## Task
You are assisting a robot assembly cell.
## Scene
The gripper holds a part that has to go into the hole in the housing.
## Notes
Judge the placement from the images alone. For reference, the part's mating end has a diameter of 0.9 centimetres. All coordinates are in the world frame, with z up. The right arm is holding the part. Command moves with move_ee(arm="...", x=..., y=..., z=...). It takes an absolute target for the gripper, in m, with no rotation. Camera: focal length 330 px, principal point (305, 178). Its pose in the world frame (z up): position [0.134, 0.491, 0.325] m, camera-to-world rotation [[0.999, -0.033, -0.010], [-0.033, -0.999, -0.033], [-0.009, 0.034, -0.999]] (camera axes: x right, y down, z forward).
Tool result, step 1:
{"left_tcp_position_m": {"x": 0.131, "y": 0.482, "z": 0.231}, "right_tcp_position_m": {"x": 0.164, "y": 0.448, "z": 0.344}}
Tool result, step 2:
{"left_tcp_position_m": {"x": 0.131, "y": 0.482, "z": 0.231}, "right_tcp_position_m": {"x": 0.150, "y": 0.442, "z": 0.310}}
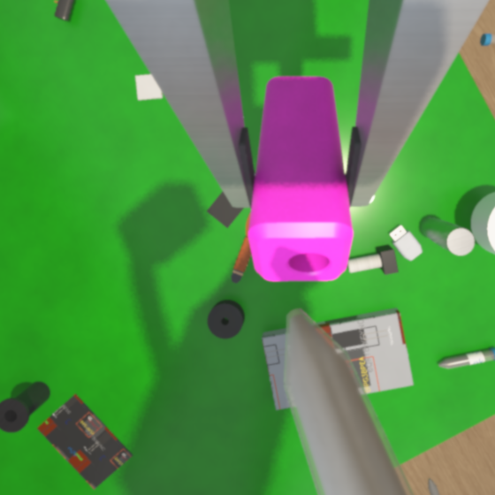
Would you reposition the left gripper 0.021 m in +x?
move_ee(arm="left", x=0.152, y=0.482, z=0.231)
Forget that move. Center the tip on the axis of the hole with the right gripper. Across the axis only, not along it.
move_ee(arm="right", x=0.152, y=0.423, z=0.291)
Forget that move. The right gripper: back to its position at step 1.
move_ee(arm="right", x=0.164, y=0.448, z=0.344)
